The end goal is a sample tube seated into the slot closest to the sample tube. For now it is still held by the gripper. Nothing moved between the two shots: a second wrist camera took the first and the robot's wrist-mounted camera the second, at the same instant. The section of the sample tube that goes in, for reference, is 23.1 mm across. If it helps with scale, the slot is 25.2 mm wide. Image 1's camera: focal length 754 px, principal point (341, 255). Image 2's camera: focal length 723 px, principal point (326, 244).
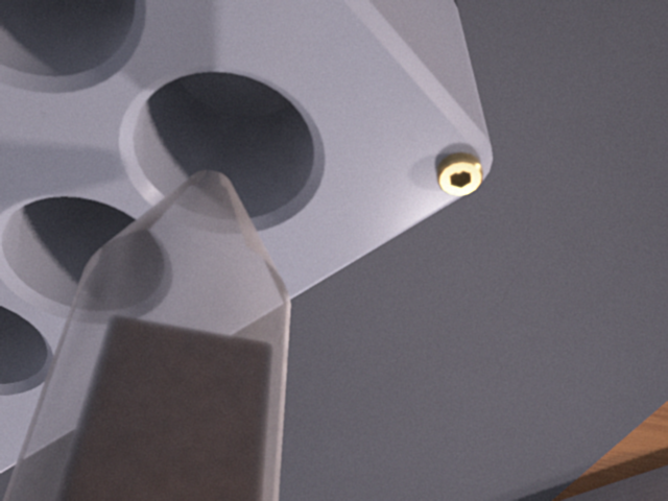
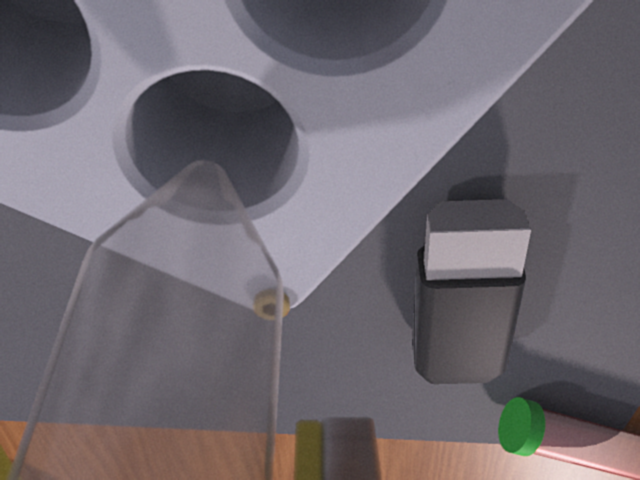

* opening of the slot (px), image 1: (223, 158)
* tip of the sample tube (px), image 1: (210, 187)
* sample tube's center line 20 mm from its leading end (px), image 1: (187, 299)
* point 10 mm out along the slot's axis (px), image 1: (214, 204)
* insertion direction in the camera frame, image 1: [0.00, -0.69, 0.72]
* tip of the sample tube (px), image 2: (205, 177)
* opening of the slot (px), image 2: (211, 152)
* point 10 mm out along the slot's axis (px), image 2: (203, 197)
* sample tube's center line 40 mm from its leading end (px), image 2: (155, 435)
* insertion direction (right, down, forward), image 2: [0.00, -0.69, 0.72]
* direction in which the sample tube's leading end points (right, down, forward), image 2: [0.00, -0.69, 0.72]
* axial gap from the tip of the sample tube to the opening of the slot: 6.9 mm
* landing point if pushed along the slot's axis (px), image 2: (211, 147)
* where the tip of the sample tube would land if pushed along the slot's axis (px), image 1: (216, 156)
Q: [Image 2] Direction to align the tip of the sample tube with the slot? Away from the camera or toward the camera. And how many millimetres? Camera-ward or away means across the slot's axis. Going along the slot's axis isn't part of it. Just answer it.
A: away, 0.9 mm
